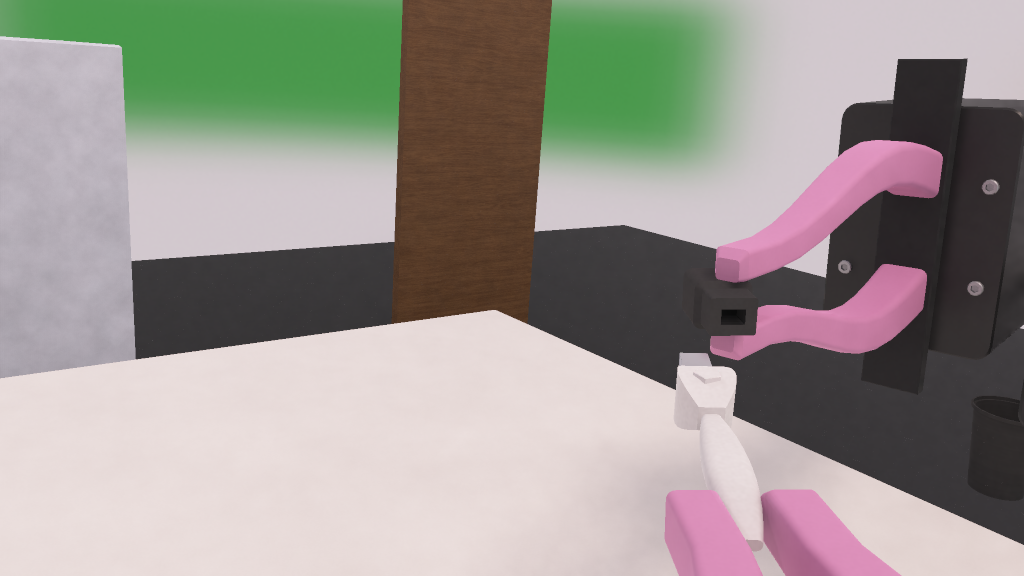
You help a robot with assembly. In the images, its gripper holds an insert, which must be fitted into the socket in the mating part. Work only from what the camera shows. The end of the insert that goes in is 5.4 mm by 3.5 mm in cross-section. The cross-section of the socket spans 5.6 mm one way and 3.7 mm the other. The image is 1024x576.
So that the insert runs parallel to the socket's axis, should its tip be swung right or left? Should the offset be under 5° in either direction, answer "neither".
neither
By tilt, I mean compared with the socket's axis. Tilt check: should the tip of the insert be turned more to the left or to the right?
left
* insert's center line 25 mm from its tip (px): (714, 428)
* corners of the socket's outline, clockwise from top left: (721, 309), (746, 309), (745, 324), (720, 324)
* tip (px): (692, 360)
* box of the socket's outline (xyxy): [720, 309, 746, 324]
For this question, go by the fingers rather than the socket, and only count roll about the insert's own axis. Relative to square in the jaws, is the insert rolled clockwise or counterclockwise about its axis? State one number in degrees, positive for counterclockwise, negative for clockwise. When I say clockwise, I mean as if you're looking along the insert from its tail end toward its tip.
0.2
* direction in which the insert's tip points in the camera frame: [0.05, -0.38, 0.92]
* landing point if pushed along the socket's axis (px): (665, 318)
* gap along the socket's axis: 28 mm
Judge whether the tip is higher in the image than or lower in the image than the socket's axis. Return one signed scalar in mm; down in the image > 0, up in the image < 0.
0
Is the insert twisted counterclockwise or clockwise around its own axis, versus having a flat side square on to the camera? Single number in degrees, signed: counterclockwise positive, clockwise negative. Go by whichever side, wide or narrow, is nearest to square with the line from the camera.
-19.8
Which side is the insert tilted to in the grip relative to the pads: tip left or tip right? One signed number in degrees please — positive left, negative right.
-3.7
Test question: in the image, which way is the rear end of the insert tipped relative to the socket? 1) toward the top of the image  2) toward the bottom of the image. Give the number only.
2
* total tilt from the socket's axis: 8.1°
